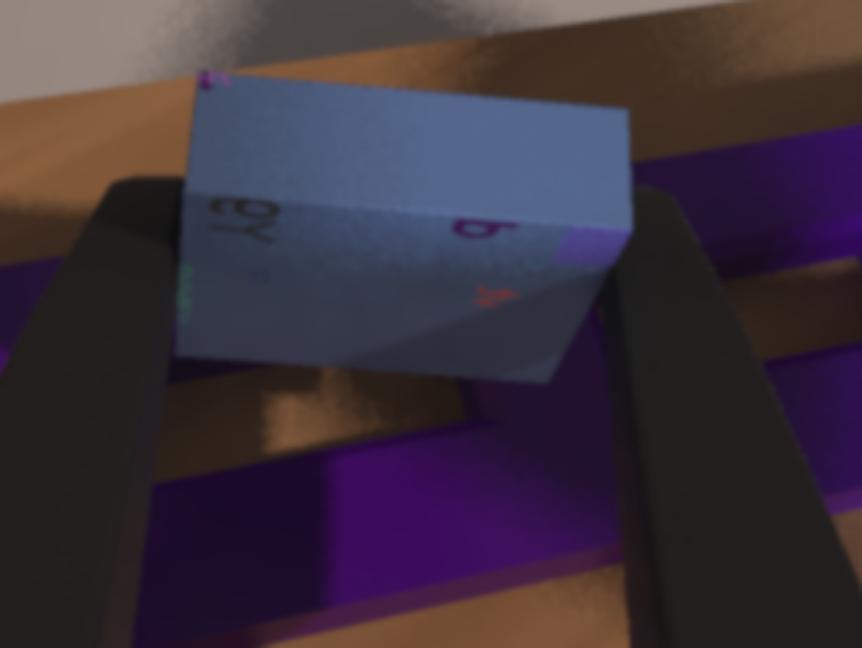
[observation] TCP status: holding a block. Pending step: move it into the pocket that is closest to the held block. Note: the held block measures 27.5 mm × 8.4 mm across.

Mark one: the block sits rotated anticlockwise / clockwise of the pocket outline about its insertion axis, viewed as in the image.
clockwise

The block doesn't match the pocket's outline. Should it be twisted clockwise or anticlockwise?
anticlockwise

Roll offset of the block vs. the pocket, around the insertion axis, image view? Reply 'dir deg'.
cw 16

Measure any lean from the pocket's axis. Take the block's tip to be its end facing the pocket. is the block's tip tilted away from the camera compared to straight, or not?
yes

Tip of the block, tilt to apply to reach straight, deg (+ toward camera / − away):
4°

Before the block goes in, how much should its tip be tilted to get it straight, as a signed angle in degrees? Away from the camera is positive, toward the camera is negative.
-4°

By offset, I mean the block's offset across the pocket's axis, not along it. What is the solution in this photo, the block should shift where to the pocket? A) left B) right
A

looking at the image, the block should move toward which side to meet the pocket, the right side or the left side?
the left side

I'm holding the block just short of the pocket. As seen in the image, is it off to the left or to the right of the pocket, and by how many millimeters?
To the right, 3.1 mm

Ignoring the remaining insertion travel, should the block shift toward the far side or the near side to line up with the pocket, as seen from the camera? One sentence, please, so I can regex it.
It should shift toward the far side.

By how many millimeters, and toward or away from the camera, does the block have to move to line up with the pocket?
0.8 mm away from the camera.
